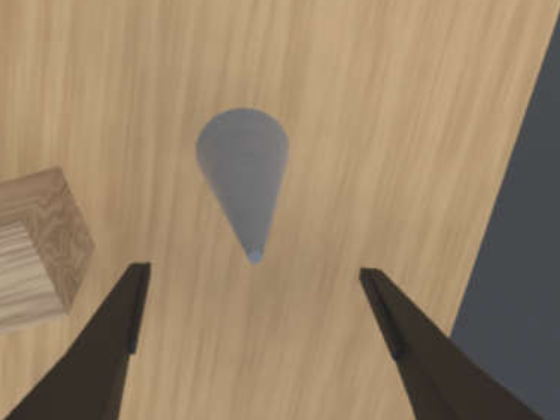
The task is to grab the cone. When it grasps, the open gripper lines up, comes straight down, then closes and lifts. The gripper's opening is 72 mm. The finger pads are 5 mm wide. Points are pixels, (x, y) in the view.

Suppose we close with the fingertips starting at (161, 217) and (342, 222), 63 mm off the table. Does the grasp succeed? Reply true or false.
true
